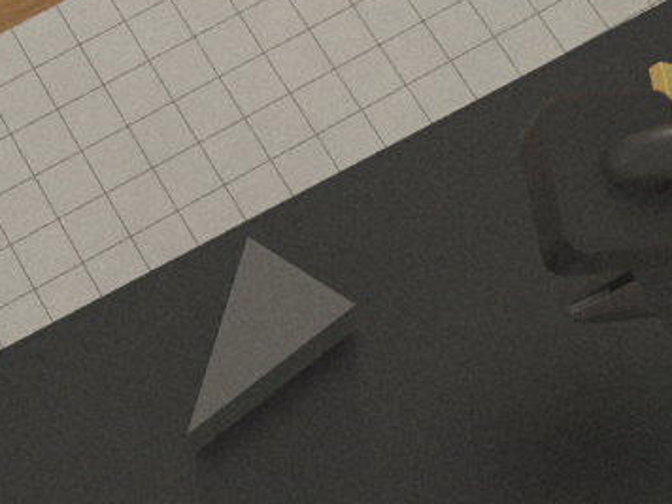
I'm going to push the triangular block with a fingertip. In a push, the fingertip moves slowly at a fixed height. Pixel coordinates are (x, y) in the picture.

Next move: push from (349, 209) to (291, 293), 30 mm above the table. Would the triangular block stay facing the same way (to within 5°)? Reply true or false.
true
